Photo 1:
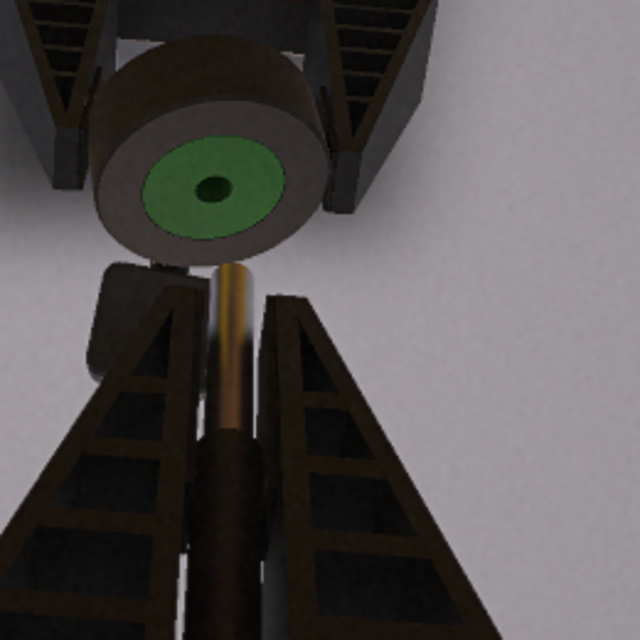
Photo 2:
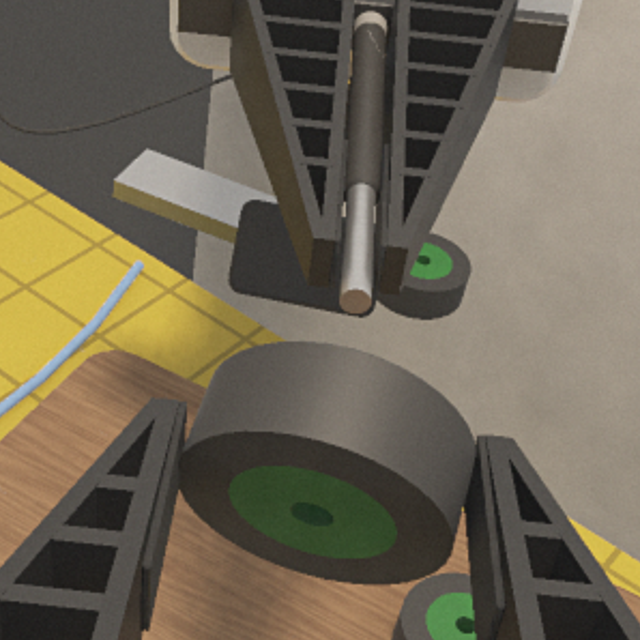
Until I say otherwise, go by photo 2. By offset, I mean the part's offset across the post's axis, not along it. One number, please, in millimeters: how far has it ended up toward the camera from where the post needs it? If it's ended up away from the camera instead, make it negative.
+17 mm
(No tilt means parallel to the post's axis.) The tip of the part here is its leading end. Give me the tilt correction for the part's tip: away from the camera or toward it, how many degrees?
Away from the camera, 12°
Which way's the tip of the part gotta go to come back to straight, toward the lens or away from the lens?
Away
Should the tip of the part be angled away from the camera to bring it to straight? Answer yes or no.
yes
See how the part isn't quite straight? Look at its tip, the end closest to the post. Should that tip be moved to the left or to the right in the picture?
Left
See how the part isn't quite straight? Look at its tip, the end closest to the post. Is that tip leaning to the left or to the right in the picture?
Right
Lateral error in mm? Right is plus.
-1 mm
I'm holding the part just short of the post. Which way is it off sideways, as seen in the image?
Left.
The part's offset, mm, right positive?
-1 mm
